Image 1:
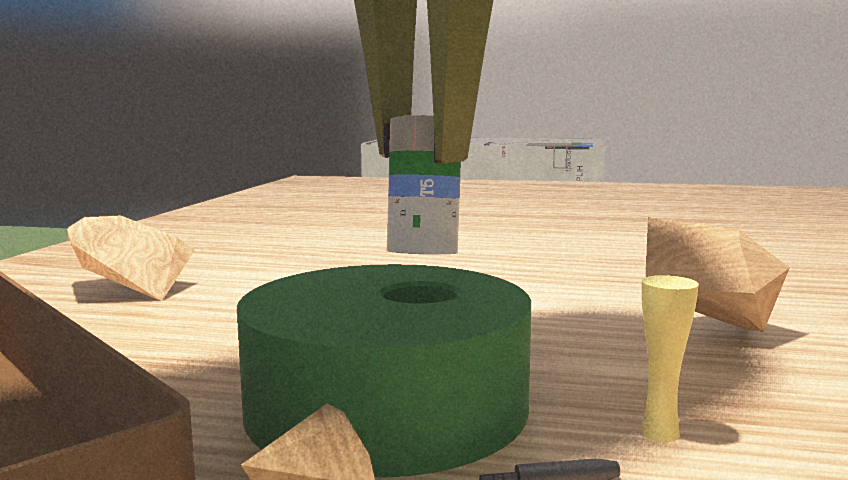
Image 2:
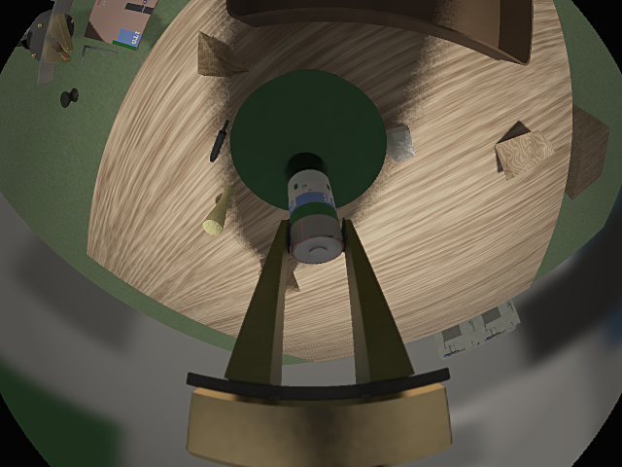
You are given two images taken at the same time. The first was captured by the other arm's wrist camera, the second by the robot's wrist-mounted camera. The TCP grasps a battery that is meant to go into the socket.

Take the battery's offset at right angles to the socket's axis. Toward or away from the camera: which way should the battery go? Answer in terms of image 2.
Toward the camera
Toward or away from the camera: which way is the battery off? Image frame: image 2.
Away from the camera
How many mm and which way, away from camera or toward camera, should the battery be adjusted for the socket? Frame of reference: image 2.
3.6 mm toward the camera.
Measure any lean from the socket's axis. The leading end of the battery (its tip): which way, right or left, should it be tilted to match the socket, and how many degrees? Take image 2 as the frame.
Right, 6°
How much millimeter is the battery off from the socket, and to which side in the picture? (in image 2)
2.9 mm to the right
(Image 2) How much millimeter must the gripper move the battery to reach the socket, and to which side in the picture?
2.9 mm to the left
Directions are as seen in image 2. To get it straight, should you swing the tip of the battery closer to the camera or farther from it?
farther
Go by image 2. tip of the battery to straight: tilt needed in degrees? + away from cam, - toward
+7°
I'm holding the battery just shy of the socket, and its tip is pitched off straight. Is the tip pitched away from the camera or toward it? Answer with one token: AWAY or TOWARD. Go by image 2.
TOWARD
